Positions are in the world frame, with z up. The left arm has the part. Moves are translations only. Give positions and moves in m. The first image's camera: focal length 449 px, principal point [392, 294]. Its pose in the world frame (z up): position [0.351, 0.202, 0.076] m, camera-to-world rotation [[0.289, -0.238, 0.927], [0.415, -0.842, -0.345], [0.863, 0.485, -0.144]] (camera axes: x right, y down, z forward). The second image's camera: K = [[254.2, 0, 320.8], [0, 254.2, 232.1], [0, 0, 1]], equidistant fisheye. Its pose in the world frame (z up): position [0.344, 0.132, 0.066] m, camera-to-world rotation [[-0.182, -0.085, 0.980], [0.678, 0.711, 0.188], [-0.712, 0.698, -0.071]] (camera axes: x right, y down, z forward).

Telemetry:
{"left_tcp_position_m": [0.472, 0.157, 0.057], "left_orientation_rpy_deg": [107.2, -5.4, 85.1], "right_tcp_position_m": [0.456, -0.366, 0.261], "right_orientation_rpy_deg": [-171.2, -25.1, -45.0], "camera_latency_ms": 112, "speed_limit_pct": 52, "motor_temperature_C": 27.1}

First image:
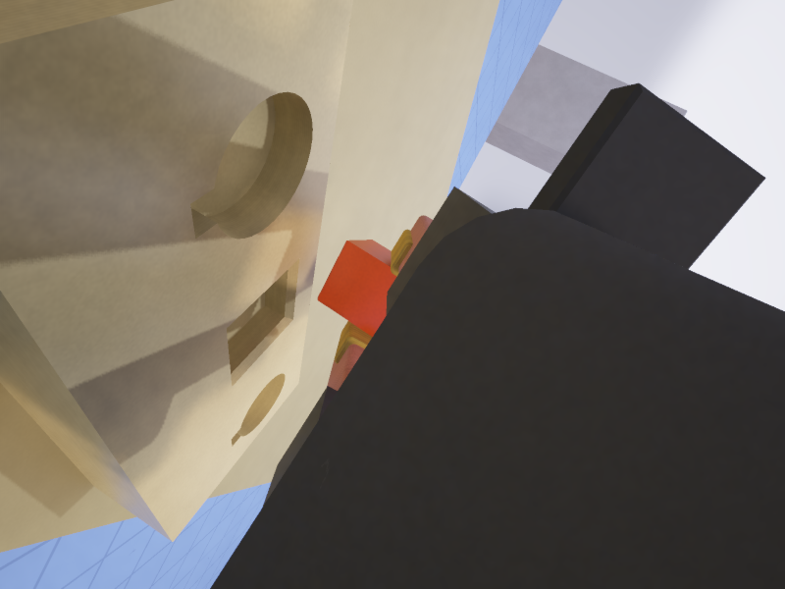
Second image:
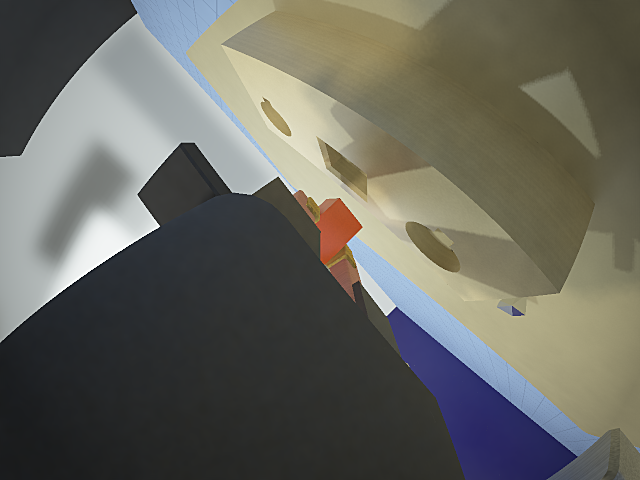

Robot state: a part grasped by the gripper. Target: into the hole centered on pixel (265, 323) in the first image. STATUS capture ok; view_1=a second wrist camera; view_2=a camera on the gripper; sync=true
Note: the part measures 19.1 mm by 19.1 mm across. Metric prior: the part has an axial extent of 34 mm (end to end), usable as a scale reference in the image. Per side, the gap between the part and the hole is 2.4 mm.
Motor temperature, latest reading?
27.1 C
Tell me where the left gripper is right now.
[0.472, 0.157, 0.057]
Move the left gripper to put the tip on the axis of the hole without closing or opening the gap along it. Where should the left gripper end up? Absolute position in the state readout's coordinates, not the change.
[0.451, 0.140, 0.057]
